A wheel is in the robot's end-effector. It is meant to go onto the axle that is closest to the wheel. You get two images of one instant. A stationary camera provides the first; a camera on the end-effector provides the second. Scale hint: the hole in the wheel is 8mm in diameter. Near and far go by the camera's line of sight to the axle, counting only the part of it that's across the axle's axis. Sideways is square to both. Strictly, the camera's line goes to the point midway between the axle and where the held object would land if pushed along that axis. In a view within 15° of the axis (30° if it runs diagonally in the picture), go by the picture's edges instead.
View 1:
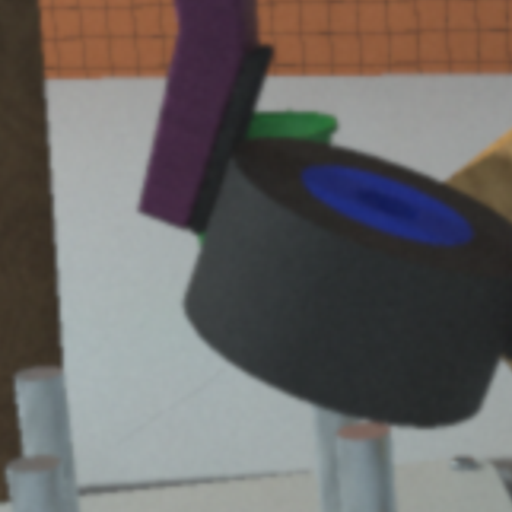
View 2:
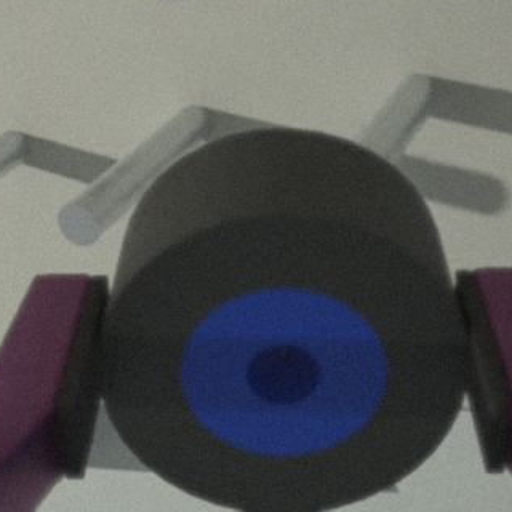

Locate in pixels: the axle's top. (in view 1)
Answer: (363, 431)
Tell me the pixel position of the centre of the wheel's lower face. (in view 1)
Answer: (332, 354)
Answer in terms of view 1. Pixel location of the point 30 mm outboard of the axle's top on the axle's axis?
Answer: (347, 198)
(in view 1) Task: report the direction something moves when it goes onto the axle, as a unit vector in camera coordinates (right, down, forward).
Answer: [0.08, 0.93, 0.37]
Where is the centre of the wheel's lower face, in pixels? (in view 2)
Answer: (281, 269)
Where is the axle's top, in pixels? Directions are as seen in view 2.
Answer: (333, 204)
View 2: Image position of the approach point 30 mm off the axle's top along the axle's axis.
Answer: (234, 333)
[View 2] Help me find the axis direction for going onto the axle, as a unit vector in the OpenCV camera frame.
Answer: [0.40, -0.39, 0.83]
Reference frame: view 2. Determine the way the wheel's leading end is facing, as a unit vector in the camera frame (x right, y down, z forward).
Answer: [0.00, -0.42, 0.91]
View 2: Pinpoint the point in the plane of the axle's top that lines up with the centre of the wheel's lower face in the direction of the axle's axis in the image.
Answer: (315, 226)
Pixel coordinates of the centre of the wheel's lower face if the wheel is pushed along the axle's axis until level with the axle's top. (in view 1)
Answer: (338, 440)
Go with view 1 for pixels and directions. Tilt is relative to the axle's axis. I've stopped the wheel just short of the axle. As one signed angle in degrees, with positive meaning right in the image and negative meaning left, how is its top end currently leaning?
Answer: 23°
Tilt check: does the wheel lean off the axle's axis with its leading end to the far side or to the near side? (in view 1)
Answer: far side
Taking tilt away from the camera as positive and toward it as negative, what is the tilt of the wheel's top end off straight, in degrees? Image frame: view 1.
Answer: -5°
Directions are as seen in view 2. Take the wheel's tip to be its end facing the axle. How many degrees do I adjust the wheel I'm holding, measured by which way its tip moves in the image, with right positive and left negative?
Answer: 20°
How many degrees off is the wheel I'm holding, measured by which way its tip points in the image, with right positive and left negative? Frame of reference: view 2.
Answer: -20°
